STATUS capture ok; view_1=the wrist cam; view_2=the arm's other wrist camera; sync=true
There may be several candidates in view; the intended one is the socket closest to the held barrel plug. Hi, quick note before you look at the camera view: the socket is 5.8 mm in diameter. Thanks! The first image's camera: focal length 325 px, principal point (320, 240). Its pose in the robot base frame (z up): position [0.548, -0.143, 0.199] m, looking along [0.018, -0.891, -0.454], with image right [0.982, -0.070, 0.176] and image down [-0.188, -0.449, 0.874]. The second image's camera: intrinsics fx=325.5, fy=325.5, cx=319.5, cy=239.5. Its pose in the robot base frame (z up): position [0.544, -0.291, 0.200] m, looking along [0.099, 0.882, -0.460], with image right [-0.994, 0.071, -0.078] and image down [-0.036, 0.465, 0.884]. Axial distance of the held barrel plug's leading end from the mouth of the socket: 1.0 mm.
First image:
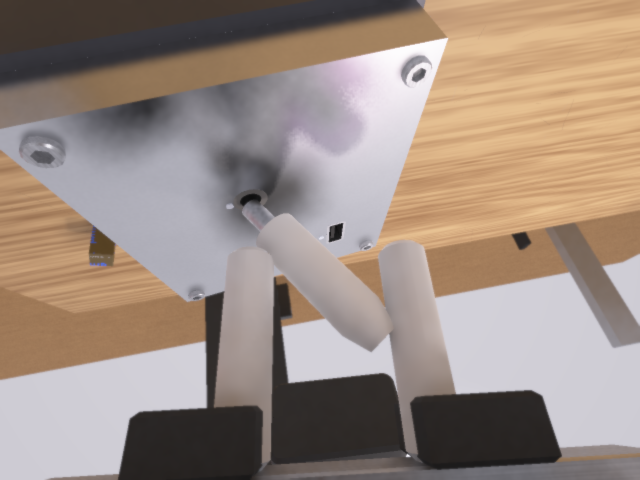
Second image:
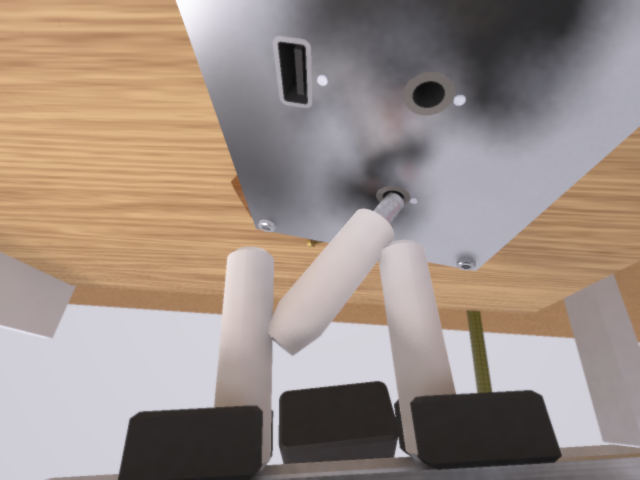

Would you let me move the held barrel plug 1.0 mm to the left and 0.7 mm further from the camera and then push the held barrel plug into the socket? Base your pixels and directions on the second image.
Not yet. Tilt the held barrel plug's rear end 25.4° to the right and 3.5° further from the camera, pivoting on its tip. Then make that move, and slide it straight in.
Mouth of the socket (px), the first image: (250, 200)
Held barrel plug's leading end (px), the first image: (248, 205)
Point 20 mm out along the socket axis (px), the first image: (268, 265)
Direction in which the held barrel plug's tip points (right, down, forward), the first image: [-0.69, -0.64, 0.33]
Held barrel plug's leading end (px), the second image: (396, 198)
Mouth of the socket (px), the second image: (393, 196)
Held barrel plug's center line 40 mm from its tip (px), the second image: (303, 313)
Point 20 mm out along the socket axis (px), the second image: (384, 261)
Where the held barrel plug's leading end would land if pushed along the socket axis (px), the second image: (397, 195)
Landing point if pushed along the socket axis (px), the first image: (247, 202)
